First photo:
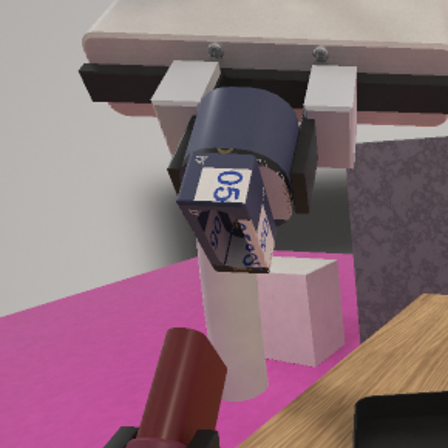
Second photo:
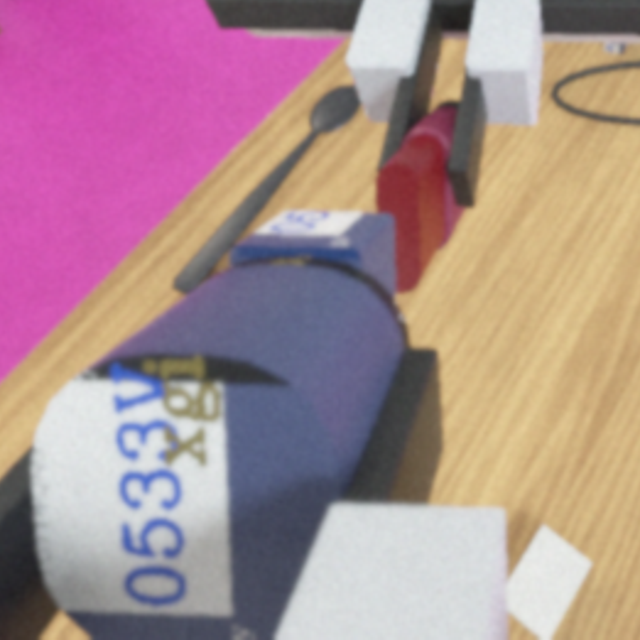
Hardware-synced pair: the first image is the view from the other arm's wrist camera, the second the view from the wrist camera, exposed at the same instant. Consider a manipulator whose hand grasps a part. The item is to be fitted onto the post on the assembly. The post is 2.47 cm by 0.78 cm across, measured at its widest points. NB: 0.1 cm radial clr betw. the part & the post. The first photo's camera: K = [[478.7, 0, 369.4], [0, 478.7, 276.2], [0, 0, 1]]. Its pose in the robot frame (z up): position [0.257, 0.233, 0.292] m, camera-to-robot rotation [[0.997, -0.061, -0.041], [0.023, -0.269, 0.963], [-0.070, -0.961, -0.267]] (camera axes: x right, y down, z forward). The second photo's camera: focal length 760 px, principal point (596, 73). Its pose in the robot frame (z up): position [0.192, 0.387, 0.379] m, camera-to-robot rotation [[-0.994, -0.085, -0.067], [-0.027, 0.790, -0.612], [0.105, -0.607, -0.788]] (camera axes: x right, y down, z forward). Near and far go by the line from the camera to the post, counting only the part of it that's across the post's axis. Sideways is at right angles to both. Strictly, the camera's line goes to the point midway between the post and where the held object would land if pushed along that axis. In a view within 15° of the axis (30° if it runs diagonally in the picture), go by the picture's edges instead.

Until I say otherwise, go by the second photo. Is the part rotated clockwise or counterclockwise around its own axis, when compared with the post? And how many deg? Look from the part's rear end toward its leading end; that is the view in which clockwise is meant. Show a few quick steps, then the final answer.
Across its leading end, its midline runs from (284, 323) to (396, 326)
Matched to the post, that would run from (284, 323) to (396, 326)
So it's rolled about 0°
Final answer: 0°

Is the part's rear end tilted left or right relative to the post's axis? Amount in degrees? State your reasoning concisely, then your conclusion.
Leading end at (340, 324)
30 mm back along its center line: (234, 455)
If it were straight, that would be at (237, 471)
The difference has a component of 1.8 px left
At about 9.85 px/mm, that's 1.8 / 9.85 = 0.2 mm
Its rear end leans asin(0.2 / 30) = 0° that way
Final answer: 0°

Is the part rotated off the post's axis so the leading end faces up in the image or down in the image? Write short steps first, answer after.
Leading end at (340, 324)
30 mm back along its center line: (234, 455)
If it were straight, that would be at (237, 471)
The difference has a component of 15.8 px up in the image
At about 8.95 px/mm, that's 15.8 / 8.95 = 1.8 mm
Its rear end leans asin(1.8 / 30) = 3° that way, so its leading end points down in the image
Final answer: Down

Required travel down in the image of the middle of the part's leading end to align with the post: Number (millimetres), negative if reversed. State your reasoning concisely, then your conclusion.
Leading end at (340, 324), post at (398, 229)
Gap along the axis ≈ 30.7 mm
Pushed straight on, it lands at (399, 240)
Its miss has a component of 10.4 px down in the image
Scale that way ≈ 5.3 px/mm
Offset = 10.4 / 5.3 = 2.0 mm
Final answer: -2.0
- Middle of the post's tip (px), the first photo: (199, 352)
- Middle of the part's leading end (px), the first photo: (228, 241)
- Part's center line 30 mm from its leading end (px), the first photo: (247, 152)
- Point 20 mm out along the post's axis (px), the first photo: (218, 273)
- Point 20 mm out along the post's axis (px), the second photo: (362, 278)
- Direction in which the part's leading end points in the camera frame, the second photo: [0.02, -0.11, 0.99]
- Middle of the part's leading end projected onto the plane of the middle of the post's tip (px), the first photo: (200, 356)
